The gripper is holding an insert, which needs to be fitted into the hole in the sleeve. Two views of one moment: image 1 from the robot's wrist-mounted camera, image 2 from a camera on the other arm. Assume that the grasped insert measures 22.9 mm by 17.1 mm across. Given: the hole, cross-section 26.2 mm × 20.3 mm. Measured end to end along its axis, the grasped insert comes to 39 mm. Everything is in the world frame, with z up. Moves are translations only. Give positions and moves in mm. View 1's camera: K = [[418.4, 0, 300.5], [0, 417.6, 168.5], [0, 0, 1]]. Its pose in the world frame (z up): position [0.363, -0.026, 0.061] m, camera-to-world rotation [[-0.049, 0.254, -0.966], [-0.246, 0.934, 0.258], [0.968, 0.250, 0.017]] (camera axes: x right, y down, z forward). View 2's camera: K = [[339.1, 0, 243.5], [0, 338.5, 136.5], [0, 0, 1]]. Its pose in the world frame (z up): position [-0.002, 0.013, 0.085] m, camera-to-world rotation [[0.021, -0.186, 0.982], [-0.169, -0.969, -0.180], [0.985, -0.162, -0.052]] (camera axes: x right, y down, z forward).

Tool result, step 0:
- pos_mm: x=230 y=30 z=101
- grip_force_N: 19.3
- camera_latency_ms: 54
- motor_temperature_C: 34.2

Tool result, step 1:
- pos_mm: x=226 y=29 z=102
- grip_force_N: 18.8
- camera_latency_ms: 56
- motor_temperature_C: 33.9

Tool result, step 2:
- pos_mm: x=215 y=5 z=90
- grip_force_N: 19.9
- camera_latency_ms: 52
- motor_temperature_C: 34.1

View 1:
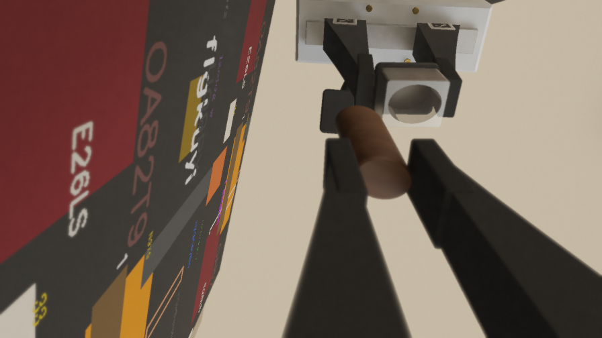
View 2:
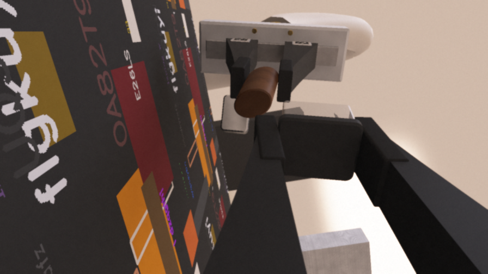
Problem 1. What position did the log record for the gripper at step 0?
x=230 y=30 z=101
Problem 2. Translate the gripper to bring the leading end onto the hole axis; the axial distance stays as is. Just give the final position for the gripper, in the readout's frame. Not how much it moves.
x=211 y=0 z=121
